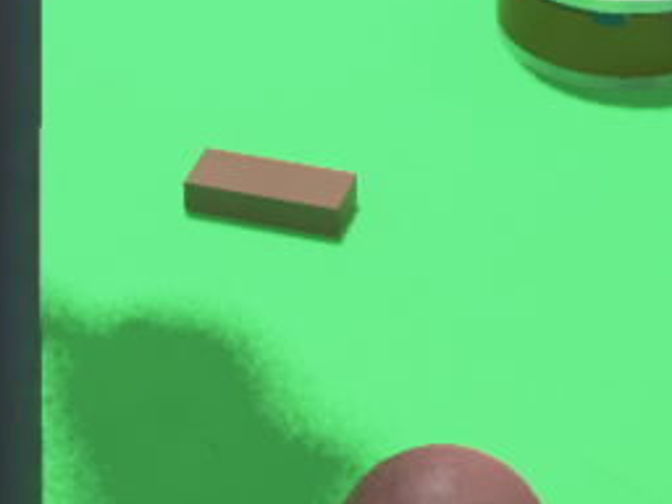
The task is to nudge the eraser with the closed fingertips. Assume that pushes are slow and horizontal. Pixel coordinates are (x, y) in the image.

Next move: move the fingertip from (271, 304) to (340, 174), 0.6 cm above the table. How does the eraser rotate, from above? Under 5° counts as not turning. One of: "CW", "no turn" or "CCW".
CCW
